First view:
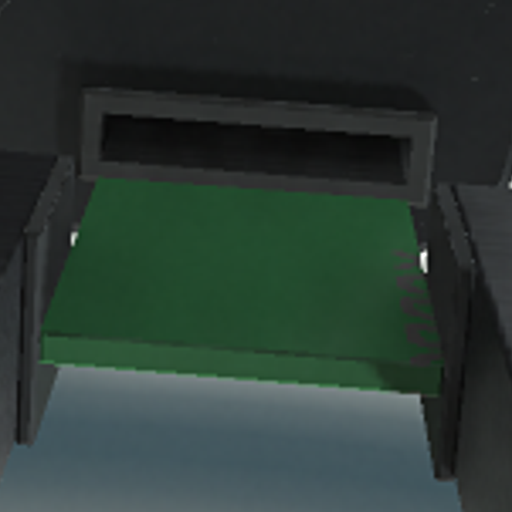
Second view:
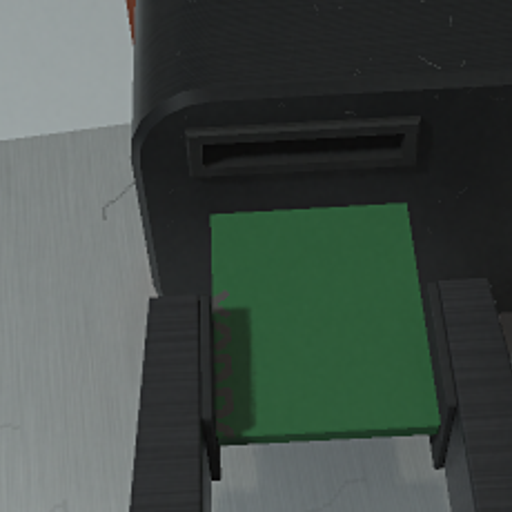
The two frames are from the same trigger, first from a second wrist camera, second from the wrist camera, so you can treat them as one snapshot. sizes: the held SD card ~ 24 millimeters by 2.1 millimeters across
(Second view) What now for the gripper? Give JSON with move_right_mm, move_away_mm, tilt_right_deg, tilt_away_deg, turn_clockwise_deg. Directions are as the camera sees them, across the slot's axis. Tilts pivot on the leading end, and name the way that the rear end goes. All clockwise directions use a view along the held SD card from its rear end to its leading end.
{"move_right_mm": 0.0, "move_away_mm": 0.9, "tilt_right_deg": 0, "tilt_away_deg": 0, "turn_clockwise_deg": 0}
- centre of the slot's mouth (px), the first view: [254, 149]
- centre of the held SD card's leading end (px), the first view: [250, 200]
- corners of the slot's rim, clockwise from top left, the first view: [101, 112], [412, 137], [407, 185], [98, 160]
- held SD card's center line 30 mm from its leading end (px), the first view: [240, 351]
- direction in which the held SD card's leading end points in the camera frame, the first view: [0.09, -0.23, 0.97]
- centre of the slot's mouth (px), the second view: [302, 151]
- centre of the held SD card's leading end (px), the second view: [308, 213]
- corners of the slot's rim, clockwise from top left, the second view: [200, 144], [405, 133], [402, 157], [203, 168]
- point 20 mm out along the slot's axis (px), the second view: [313, 271]
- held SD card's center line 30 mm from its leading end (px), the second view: [326, 420]
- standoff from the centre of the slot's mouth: 11.5 mm
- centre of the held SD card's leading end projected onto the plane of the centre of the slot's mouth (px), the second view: [302, 146]
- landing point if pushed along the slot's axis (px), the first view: [253, 159]
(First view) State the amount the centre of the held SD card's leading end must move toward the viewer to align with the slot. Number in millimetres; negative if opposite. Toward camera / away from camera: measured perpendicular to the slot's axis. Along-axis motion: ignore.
0.9
